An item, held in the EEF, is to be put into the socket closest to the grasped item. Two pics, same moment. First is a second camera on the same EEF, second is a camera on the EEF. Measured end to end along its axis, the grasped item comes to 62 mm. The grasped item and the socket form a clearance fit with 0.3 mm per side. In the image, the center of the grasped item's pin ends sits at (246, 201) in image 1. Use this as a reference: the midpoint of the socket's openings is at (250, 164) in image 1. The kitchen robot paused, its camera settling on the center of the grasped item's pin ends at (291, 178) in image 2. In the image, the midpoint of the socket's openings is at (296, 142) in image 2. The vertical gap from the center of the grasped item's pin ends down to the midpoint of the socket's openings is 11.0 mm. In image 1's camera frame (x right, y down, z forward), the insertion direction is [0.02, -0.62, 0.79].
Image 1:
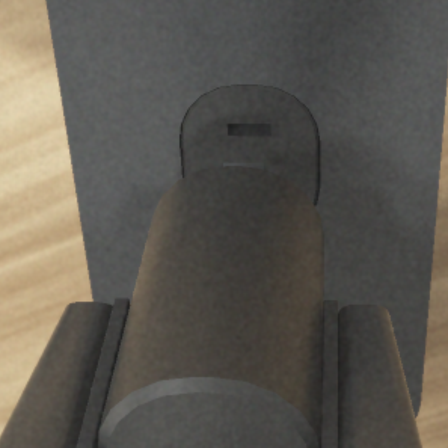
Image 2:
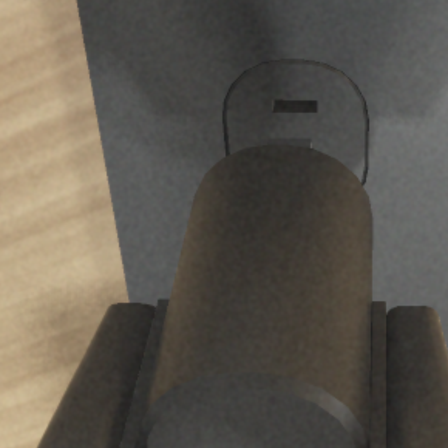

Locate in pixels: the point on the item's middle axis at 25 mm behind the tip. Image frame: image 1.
(234, 296)
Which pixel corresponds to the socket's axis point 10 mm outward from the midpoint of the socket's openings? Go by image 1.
(246, 196)
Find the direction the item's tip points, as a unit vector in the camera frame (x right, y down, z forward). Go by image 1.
[0.02, -0.62, 0.79]
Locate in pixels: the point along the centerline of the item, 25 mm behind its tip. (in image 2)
(279, 279)
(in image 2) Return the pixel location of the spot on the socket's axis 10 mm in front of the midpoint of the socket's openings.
(292, 176)
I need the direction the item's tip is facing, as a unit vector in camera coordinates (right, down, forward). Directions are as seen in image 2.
[0.02, -0.65, 0.76]
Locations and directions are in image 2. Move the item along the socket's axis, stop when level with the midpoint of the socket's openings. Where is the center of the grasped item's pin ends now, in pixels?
(296, 140)
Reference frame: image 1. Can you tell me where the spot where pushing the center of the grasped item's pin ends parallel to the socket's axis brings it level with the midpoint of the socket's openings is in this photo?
(250, 166)
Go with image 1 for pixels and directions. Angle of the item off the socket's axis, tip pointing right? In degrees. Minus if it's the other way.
0
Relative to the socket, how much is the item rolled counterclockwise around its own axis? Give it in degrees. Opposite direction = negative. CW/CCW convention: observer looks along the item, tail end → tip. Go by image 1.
0
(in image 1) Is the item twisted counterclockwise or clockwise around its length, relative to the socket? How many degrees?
0 deg
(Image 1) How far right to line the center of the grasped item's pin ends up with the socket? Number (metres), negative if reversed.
0.000
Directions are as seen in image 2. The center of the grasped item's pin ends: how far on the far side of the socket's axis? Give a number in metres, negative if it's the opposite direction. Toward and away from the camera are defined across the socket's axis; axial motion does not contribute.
0.000
